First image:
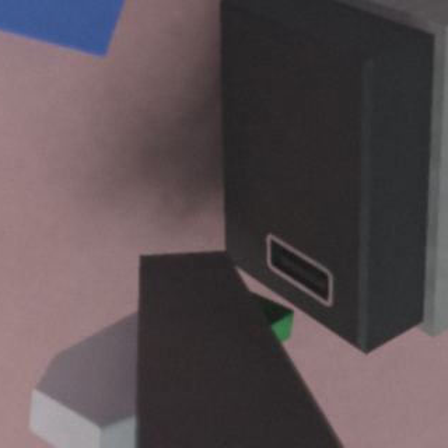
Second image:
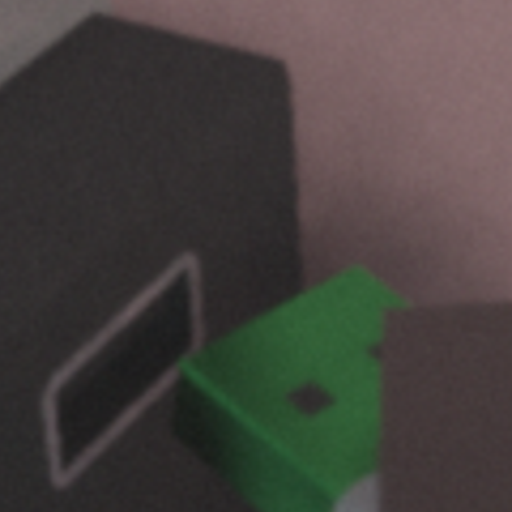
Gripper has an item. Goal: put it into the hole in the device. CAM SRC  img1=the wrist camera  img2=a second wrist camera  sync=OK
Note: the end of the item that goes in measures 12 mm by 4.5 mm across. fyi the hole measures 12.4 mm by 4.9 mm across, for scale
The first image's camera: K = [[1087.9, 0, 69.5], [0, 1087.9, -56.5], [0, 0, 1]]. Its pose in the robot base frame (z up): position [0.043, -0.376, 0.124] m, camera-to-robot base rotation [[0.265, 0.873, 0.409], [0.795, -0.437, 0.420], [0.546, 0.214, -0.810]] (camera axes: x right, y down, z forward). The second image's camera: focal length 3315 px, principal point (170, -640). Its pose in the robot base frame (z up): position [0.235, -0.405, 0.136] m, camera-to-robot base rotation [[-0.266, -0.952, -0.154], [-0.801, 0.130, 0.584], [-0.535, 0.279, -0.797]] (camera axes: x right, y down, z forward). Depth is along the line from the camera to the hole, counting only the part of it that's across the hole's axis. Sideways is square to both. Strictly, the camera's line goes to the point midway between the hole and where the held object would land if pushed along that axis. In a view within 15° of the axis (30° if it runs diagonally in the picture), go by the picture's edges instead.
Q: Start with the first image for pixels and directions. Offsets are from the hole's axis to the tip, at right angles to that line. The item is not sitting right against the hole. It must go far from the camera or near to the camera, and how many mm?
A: Near to the camera, by 3 mm.

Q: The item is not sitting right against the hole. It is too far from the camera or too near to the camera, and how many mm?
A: Too far from the camera, by 3 mm.

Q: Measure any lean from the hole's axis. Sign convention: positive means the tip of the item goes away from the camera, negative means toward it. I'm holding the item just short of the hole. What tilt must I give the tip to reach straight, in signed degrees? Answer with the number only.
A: -19

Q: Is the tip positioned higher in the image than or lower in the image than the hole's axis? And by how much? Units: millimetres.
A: Lower, 2 mm

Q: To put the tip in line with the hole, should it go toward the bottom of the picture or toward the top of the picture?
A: Up

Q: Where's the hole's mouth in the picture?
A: (298, 269)

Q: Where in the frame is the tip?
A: (257, 307)

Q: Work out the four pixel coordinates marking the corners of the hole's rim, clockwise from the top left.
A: (270, 237), (329, 274), (328, 302), (270, 264)

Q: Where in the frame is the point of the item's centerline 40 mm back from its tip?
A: (85, 415)

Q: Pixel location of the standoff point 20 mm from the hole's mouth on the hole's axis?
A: (196, 320)

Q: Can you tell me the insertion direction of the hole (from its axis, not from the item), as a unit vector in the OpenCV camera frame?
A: [0.84, -0.21, 0.51]

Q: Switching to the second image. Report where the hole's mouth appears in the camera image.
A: (125, 366)

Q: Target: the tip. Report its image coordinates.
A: (263, 345)

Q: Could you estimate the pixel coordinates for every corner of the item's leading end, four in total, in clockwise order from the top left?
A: (174, 359), (357, 260), (347, 333), (166, 433)

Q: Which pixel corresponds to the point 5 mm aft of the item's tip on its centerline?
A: (335, 404)

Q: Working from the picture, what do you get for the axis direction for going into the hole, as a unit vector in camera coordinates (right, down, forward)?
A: [-0.84, -0.11, 0.53]

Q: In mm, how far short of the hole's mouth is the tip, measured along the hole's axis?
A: 8 mm

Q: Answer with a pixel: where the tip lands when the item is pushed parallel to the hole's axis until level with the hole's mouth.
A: (125, 302)

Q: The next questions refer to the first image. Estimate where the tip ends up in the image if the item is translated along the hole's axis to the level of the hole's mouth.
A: (297, 287)

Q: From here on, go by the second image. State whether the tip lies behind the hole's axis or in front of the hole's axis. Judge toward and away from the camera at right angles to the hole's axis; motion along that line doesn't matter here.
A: In front

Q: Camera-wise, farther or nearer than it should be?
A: Nearer
